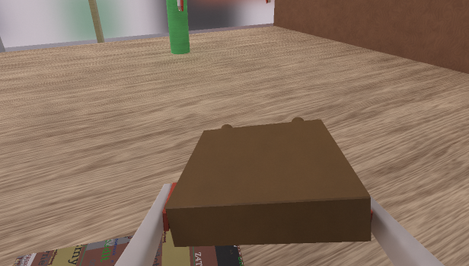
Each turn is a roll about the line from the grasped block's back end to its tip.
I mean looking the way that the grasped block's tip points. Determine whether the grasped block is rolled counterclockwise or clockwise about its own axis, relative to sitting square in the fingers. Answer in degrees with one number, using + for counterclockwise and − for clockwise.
9

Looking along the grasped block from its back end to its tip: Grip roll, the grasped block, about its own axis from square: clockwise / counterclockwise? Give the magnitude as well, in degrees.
counterclockwise, 9°

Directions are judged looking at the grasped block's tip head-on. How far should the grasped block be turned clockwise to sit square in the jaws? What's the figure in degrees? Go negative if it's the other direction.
-9

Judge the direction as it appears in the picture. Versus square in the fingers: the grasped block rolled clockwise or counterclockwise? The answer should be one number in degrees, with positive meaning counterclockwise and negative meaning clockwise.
9
